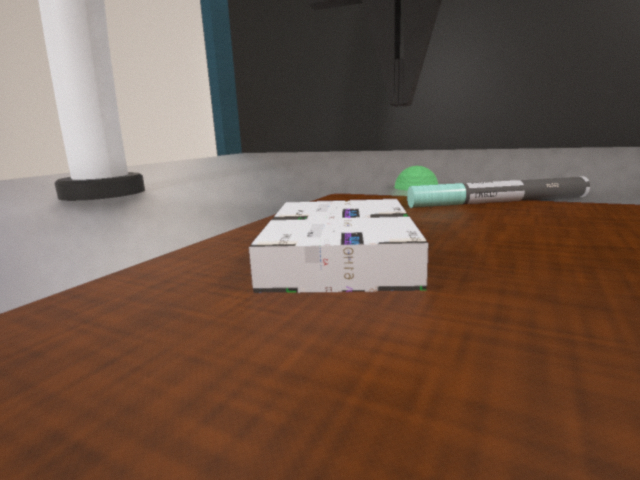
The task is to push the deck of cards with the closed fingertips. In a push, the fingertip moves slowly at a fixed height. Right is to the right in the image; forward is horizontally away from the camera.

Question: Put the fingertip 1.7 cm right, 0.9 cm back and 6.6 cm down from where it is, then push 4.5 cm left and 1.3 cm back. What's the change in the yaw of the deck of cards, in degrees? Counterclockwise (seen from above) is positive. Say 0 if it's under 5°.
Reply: 13
